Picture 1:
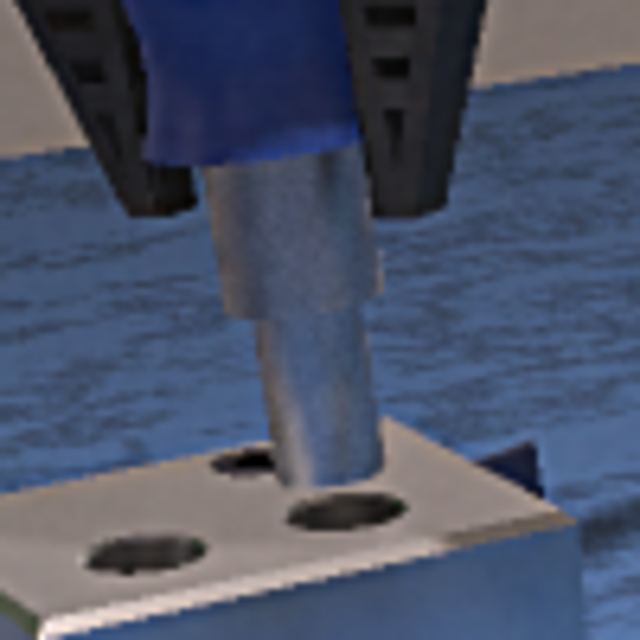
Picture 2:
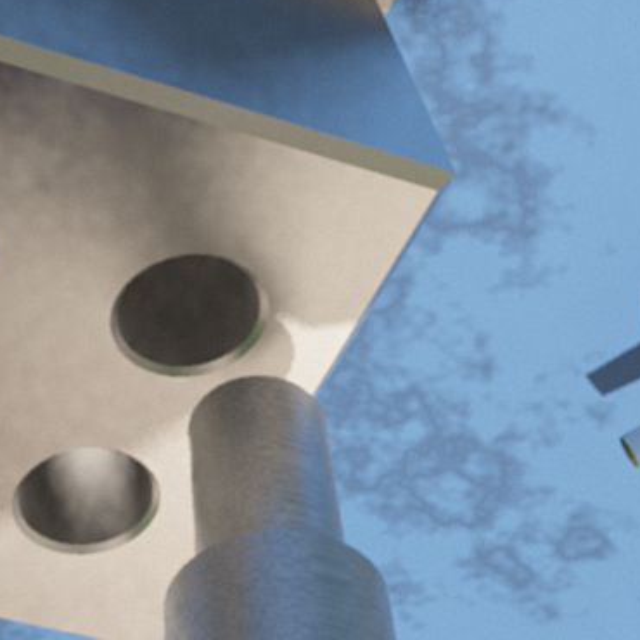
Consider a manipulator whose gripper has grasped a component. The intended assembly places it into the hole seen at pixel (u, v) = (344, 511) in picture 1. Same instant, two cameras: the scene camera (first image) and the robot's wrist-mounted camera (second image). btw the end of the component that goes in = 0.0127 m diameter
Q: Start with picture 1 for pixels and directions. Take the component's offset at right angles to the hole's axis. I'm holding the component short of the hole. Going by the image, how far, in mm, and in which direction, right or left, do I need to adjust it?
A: 1.1 mm, right

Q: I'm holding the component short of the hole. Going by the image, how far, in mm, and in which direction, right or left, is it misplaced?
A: 1.1 mm, left

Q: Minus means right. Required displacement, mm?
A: -1.1 mm

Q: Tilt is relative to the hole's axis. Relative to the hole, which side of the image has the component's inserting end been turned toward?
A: Right

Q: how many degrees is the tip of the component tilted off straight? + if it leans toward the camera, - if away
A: +3.6°

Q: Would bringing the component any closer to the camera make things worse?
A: Yes

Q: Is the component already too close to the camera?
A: Yes

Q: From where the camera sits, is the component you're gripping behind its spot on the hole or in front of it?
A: In front
